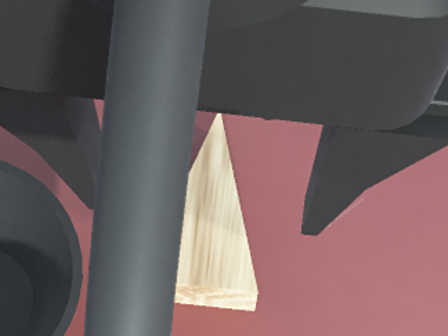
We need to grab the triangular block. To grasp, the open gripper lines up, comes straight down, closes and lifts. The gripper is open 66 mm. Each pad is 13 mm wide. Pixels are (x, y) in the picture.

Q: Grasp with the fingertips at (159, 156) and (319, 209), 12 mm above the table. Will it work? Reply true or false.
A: true
